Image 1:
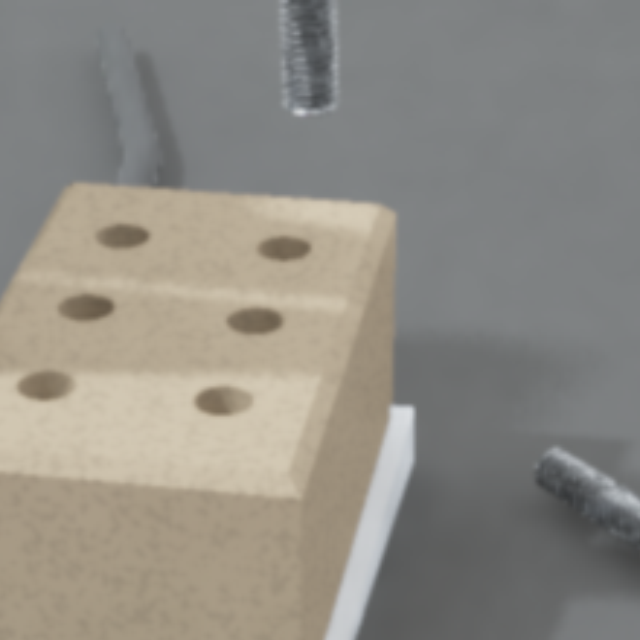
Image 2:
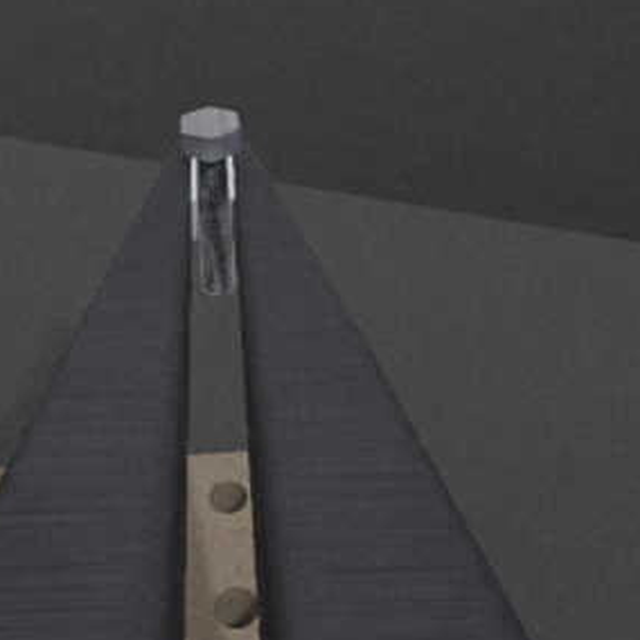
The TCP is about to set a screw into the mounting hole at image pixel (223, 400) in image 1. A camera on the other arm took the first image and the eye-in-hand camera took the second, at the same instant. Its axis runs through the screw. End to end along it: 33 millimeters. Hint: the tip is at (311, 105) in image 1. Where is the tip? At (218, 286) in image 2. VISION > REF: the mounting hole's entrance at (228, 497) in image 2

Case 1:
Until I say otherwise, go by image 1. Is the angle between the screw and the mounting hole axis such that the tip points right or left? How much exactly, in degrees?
right, 1 deg
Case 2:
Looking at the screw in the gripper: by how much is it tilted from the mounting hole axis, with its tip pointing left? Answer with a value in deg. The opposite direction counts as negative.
-1
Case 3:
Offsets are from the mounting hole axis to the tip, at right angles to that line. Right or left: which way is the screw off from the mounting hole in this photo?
It's off to the right.
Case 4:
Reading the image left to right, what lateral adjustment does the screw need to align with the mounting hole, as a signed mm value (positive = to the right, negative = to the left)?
-10.2 mm
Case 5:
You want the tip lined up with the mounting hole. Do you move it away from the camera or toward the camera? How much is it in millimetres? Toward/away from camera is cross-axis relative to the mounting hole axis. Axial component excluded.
away, 1.8 mm
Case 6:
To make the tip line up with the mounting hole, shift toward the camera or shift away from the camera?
away
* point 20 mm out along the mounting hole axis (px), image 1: (219, 244)
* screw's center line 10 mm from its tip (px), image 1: (308, 15)
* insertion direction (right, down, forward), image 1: [0.01, 0.79, 0.61]
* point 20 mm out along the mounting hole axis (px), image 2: (225, 407)
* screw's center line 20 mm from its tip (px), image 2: (213, 187)
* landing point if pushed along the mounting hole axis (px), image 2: (224, 452)
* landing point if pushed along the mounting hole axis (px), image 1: (310, 407)
